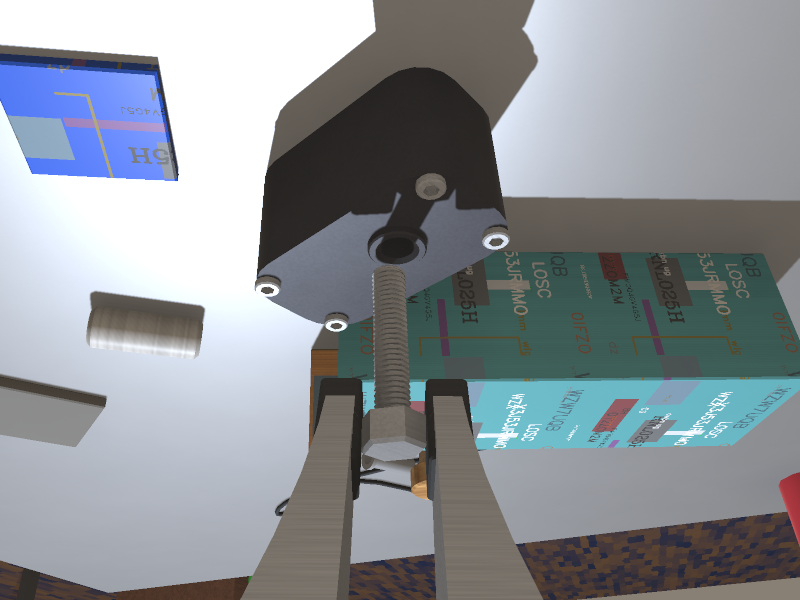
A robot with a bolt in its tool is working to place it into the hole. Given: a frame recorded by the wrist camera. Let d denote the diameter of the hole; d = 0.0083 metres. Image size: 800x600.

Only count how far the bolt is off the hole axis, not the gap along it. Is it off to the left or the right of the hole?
left

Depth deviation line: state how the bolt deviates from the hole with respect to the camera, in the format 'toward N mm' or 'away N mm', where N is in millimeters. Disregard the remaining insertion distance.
away 3.4 mm

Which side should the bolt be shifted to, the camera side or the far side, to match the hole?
The camera side, 3.4 mm.

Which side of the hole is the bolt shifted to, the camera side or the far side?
The far side, 3.4 mm.

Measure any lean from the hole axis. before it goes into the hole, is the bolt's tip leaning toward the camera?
yes
